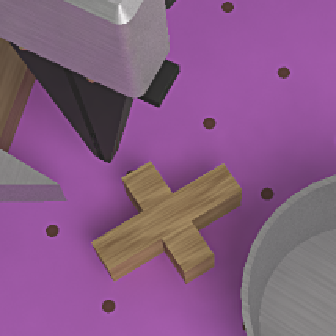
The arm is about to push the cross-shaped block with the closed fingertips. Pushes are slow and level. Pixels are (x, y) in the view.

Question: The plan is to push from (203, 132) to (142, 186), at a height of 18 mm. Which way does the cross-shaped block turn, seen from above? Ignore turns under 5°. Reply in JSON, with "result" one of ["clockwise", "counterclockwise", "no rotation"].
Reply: {"result": "counterclockwise"}
